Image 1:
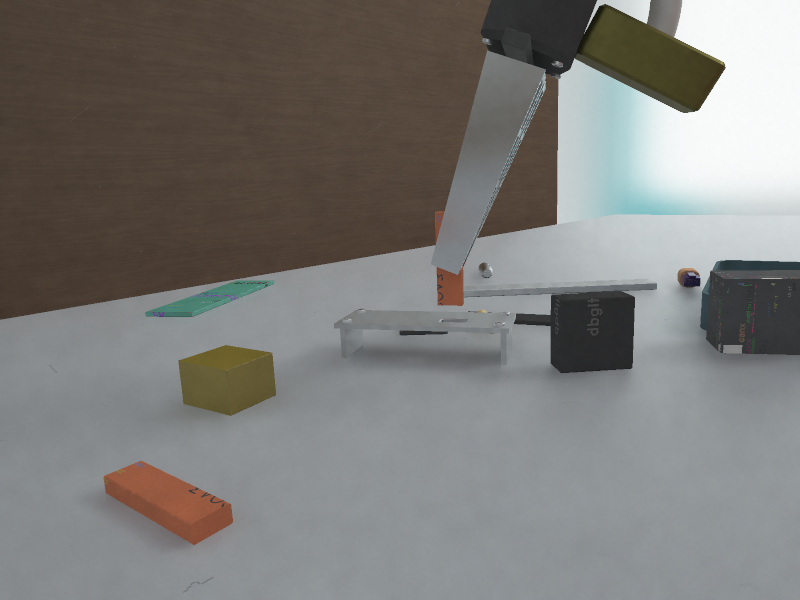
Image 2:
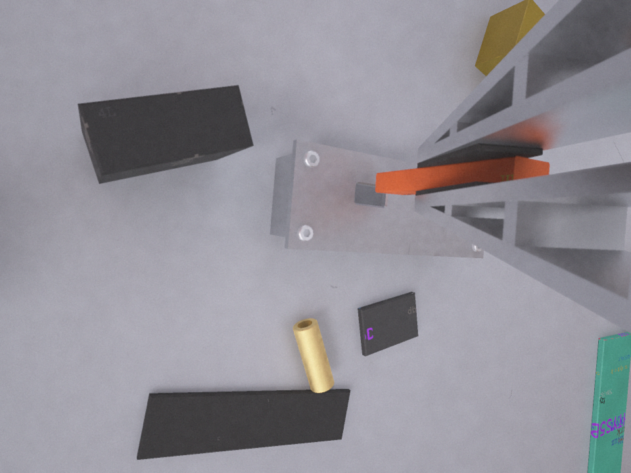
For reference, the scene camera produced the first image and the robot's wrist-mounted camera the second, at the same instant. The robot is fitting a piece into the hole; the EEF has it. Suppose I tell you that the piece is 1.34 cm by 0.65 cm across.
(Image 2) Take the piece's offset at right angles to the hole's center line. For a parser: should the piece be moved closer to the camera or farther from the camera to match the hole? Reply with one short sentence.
It should be moved closer to the camera.

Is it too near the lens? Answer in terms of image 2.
No

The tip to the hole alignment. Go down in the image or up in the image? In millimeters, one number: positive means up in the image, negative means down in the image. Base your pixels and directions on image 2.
-3.4

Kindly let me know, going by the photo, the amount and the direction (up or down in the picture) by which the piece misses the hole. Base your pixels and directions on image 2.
Up, 3.4 mm

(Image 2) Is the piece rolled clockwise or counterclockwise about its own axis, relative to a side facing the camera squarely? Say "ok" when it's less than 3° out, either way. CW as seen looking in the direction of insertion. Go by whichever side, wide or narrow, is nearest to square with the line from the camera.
Clockwise

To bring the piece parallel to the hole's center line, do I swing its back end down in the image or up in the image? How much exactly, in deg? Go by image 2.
0°

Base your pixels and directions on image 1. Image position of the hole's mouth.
[453, 320]

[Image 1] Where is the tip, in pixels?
[450, 304]

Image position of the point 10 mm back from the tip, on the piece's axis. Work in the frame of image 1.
[450, 285]

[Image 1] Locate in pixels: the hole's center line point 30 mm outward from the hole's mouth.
[452, 265]

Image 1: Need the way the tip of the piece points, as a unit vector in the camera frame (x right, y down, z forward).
[0.04, 0.98, 0.20]

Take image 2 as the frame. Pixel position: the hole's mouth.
[371, 195]

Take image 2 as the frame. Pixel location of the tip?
[391, 184]

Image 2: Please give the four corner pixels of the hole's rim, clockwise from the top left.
[357, 183], [387, 188], [385, 206], [355, 202]

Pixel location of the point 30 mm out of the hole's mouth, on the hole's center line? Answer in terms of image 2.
[435, 192]

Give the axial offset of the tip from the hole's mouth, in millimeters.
9.6

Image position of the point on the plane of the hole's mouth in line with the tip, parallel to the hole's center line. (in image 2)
[373, 185]

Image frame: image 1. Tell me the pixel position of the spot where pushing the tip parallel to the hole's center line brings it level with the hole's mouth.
[451, 321]
